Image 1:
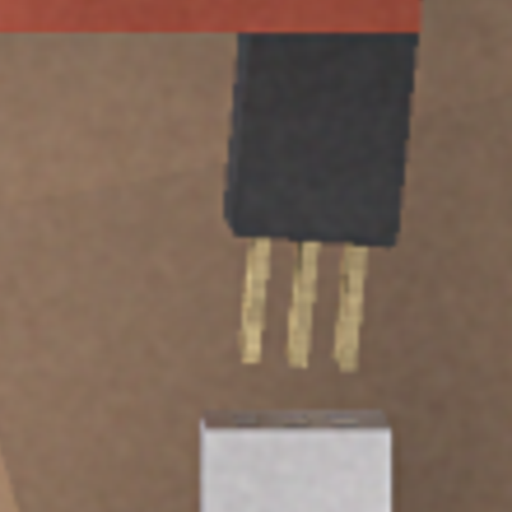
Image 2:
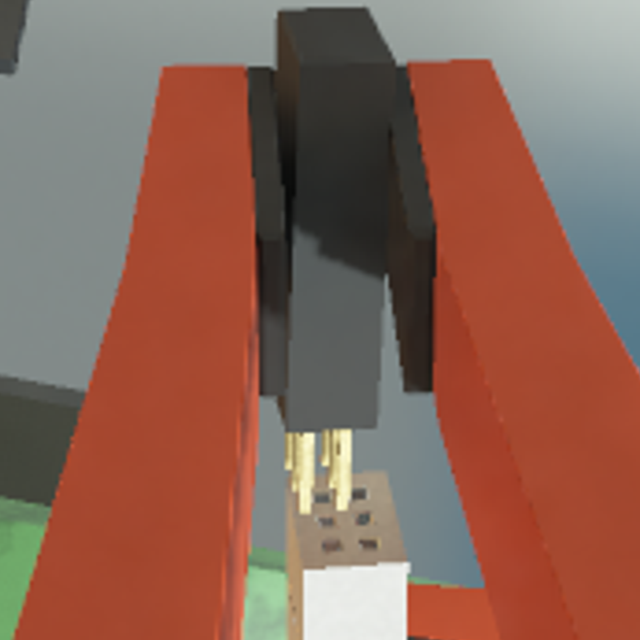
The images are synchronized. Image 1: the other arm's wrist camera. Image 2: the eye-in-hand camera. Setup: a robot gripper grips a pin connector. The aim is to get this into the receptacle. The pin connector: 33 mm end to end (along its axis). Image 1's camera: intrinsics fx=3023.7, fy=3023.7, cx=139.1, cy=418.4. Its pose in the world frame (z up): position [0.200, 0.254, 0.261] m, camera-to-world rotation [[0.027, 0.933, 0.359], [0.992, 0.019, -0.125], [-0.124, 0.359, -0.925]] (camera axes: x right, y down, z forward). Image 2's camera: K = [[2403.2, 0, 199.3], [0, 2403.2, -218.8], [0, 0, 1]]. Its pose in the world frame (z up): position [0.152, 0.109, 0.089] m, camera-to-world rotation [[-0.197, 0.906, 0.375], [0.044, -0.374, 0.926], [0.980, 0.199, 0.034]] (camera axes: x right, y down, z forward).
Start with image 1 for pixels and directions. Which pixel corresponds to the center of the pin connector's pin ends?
(296, 360)
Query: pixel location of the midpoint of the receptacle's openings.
(294, 419)
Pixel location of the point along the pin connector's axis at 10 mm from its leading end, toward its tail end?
(314, 172)
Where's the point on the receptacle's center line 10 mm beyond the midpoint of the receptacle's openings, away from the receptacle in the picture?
(296, 228)
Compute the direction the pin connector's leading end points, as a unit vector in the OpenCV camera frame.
[-0.08, 0.98, 0.20]
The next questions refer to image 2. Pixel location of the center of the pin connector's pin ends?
(315, 485)
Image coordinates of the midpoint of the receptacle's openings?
(345, 519)
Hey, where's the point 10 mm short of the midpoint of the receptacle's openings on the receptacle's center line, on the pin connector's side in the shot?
(346, 397)
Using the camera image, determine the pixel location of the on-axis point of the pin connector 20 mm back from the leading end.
(327, 218)
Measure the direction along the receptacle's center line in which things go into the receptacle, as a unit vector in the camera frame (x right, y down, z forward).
[0.02, 0.93, 0.37]
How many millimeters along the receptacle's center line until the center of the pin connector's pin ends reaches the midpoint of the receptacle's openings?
2.8 mm
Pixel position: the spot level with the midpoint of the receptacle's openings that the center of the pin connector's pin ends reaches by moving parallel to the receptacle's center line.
(315, 519)
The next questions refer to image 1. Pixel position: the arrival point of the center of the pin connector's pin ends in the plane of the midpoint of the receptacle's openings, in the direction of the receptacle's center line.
(296, 413)
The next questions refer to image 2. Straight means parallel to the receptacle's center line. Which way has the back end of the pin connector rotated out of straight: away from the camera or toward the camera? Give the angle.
Away from the camera, 5°
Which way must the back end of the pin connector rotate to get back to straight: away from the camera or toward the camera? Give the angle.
Toward the camera, 5°
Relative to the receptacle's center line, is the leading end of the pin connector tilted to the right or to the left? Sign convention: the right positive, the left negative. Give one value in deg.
-2
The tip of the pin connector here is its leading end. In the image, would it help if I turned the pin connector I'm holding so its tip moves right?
Yes
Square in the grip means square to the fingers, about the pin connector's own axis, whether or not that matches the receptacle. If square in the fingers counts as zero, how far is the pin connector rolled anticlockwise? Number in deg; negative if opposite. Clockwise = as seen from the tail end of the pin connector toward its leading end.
8
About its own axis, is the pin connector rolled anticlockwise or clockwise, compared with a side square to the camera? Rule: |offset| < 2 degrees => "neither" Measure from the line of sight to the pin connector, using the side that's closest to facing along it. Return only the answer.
anticlockwise
